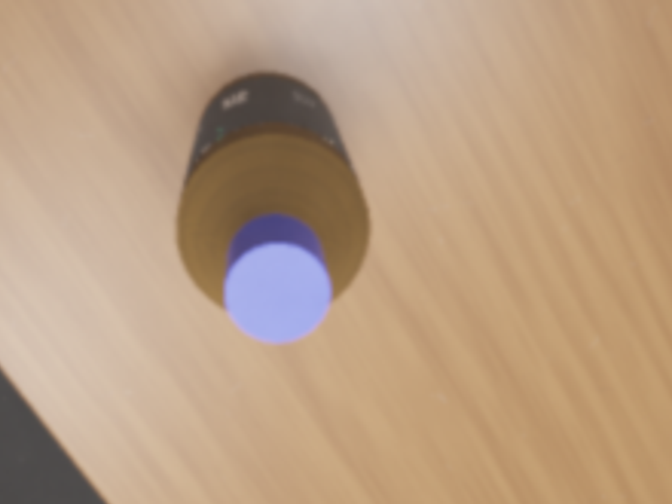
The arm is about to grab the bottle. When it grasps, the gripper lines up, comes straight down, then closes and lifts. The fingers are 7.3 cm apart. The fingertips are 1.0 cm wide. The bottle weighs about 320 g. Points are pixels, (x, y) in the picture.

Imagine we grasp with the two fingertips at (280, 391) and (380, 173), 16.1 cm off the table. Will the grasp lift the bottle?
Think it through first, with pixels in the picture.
Way in: clear.
The fingers overlap it by 2.3 cm from their tips.
They meet a corner or a slope.
That's too steep for friction to hold.
Answer: No.
